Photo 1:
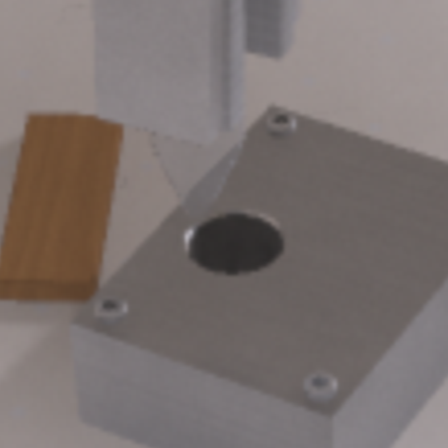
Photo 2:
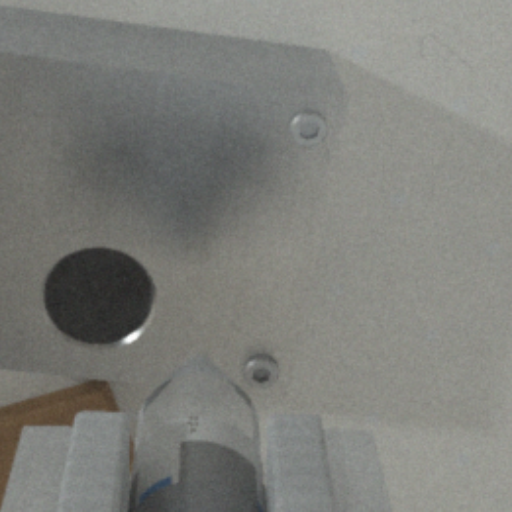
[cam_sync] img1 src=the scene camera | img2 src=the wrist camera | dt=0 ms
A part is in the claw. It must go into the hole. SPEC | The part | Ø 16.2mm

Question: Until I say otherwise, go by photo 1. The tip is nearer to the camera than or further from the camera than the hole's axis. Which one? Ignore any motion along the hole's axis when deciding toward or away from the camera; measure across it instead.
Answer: Nearer
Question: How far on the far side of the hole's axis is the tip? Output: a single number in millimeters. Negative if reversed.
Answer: -14
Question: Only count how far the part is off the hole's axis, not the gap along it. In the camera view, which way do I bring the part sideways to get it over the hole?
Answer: To the right
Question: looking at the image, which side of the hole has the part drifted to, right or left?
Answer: left
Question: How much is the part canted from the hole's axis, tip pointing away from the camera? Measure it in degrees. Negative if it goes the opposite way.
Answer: -0.7
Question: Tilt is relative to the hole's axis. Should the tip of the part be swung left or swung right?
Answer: It should be swung right.
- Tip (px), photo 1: (196, 210)
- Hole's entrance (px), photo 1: (235, 241)
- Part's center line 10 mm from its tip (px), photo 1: (196, 163)
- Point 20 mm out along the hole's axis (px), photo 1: (230, 152)
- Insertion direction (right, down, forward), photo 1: [0.05, 0.61, 0.79]
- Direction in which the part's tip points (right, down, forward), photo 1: [-0.01, 0.62, 0.78]
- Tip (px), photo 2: (199, 366)
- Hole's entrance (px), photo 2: (98, 299)
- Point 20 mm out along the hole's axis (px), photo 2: (89, 373)
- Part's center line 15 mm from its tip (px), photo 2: (198, 429)
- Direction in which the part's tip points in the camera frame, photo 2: [-0.01, -0.26, 0.97]
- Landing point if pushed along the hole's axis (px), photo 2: (196, 297)
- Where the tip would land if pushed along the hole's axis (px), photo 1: (202, 293)
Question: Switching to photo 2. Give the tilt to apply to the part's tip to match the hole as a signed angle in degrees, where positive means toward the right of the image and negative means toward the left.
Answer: -2.1°
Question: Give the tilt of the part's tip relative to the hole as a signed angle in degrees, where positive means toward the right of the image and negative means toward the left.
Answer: +2.1°
